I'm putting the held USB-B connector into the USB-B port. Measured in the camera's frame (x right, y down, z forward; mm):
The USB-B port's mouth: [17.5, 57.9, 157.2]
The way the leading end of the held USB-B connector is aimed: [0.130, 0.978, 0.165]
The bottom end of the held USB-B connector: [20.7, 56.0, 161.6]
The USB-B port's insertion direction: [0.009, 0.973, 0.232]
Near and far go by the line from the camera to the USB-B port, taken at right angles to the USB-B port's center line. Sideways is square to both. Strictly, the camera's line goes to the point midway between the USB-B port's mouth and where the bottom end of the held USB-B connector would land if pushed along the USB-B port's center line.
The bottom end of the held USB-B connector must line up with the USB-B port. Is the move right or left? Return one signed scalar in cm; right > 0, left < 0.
-0.25
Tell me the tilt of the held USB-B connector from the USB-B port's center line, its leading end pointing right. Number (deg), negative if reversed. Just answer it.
7
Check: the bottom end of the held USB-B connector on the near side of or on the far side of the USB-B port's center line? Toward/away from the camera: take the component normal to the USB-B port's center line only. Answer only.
Far side
